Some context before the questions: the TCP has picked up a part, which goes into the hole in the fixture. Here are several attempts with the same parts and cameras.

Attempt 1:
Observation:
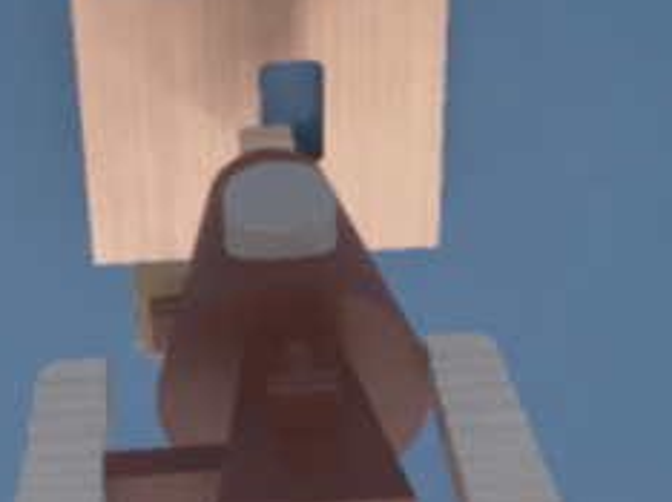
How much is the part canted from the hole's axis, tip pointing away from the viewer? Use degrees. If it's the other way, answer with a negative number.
0

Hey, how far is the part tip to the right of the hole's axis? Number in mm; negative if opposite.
-4
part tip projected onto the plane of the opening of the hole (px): [259, 117]

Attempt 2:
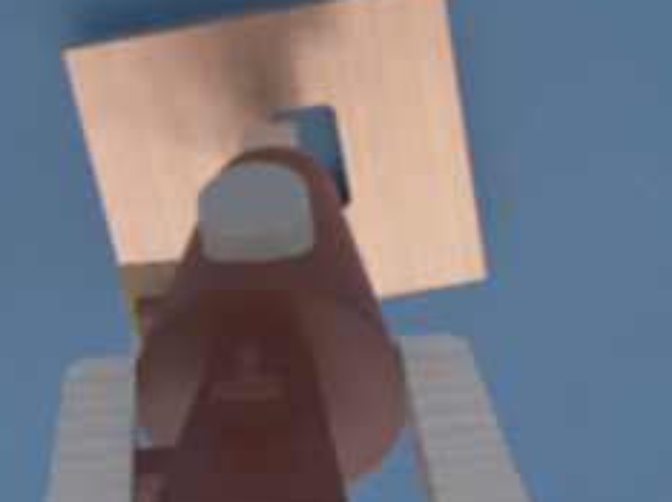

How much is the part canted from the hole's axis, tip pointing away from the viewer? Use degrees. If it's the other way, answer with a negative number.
-3

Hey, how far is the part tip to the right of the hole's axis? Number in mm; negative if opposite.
-4
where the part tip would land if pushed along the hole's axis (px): [270, 138]

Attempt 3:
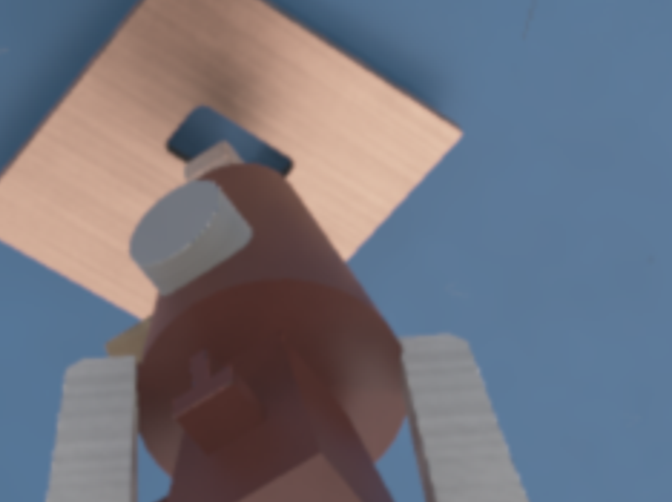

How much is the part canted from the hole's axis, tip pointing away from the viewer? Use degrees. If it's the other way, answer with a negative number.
2

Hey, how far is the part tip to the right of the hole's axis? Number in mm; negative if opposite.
0
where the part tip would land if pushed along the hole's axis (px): [230, 158]

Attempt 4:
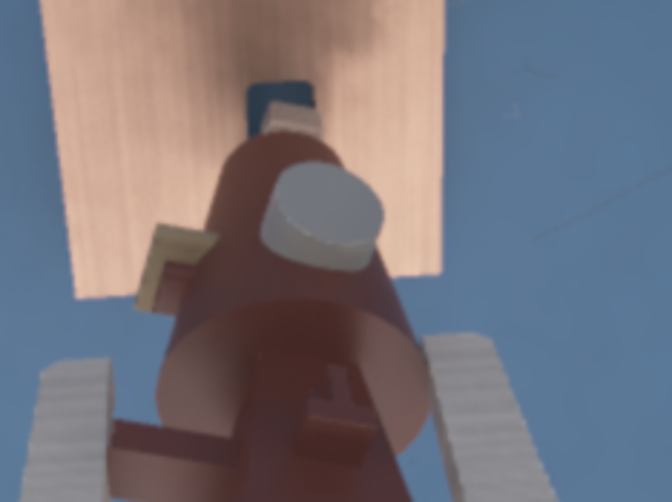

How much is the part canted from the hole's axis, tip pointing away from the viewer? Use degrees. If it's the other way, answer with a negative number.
-6

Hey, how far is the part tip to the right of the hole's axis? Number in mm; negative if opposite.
0
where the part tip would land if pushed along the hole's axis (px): [280, 138]
